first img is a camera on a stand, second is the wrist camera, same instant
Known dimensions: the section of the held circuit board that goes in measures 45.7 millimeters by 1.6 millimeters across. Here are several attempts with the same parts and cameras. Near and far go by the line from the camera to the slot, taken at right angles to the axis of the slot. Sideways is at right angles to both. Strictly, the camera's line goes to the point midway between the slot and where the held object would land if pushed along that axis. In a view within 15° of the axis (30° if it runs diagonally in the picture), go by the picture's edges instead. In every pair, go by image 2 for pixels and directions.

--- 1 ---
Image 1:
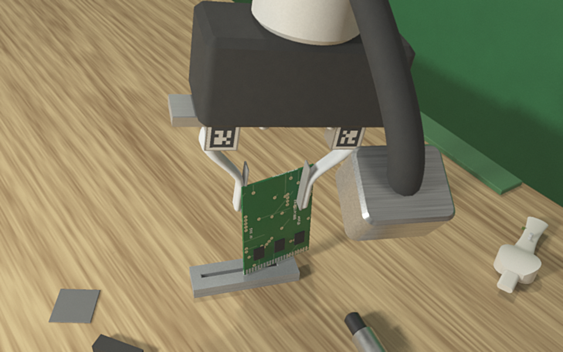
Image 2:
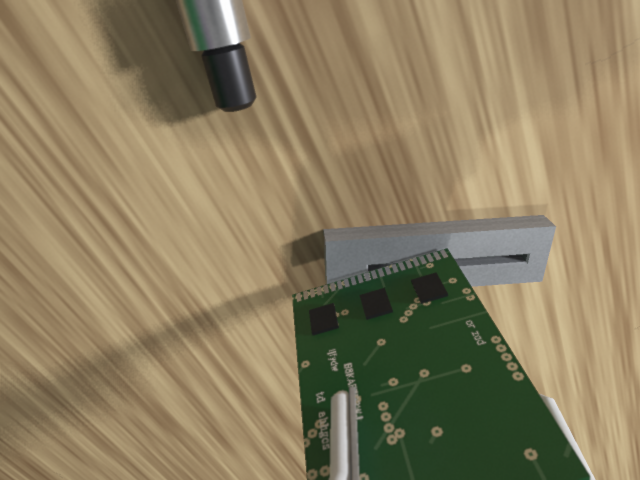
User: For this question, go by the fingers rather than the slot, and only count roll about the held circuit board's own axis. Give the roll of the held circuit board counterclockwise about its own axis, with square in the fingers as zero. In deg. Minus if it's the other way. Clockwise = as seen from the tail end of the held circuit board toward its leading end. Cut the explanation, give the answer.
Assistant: 15.7
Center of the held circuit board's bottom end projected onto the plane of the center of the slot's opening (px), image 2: (368, 269)

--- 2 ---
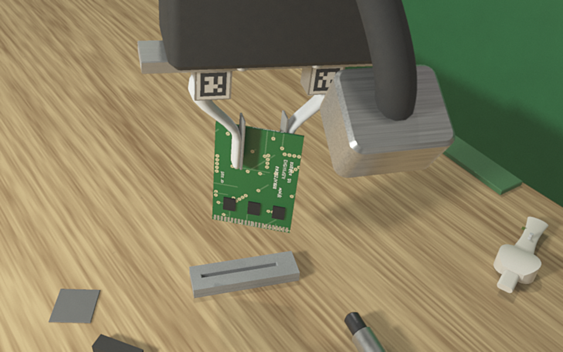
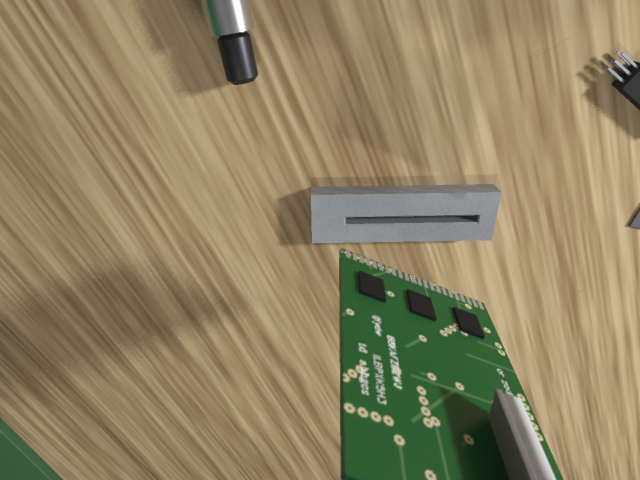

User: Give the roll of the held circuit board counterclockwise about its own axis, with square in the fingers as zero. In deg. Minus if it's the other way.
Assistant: -23.8
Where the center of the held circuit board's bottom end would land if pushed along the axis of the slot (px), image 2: (394, 221)
